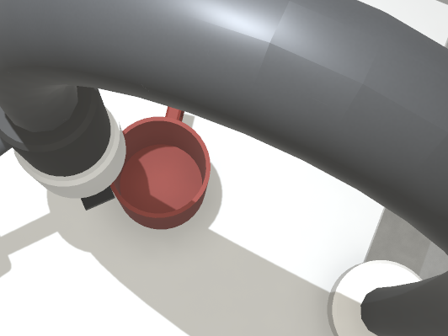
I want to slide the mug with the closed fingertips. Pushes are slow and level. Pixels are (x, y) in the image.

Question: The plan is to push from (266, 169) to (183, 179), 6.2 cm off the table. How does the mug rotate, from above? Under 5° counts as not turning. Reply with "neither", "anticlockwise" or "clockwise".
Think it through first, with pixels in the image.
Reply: In the image, it goes mostly left.
The center of mass is at (161, 171). Projected to the push's height, it's at (160, 163).
The push's line passes below the center of mass.
Pushing left, below the center of mass, turns it clockwise.
Answer: clockwise
